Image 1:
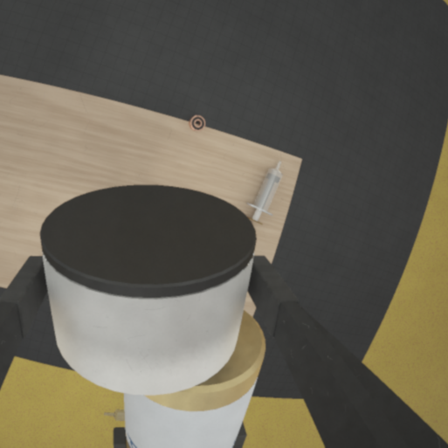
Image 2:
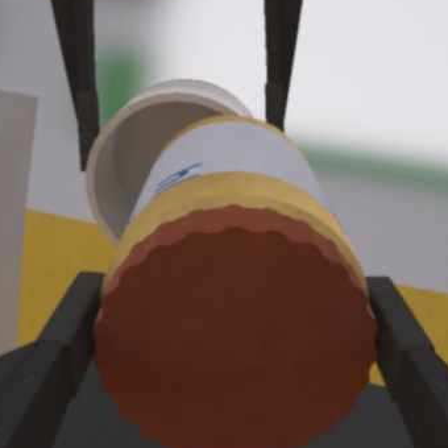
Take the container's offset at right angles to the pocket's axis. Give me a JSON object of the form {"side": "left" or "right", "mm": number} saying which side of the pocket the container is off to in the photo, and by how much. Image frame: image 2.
{"side": "right", "mm": 20.7}
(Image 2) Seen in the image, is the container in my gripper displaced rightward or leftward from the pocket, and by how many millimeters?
Rightward, 20.7 mm
